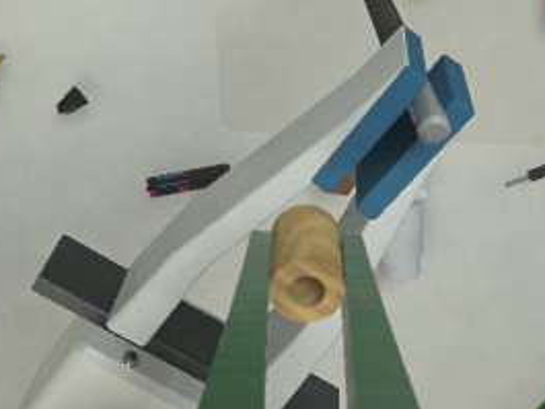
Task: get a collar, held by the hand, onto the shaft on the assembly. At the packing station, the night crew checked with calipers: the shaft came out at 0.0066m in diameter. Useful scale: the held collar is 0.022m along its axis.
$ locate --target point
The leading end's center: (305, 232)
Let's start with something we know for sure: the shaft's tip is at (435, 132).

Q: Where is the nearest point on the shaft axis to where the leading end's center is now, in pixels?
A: (438, 138)
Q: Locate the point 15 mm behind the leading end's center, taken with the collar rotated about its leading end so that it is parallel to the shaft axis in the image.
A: (306, 271)
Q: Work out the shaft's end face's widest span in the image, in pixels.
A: 21 px
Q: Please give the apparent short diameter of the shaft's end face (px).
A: 18 px
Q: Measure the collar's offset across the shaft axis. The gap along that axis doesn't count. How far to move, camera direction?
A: 15.9 mm toward the camera.
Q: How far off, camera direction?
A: 15.9 mm too far from the camera.
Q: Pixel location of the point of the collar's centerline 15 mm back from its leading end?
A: (306, 271)
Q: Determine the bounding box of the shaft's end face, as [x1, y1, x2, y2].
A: [425, 123, 446, 142]
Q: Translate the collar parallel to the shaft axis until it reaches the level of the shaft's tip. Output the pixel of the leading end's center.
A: (304, 226)
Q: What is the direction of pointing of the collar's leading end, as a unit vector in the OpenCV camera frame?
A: [0.03, -0.43, 0.90]
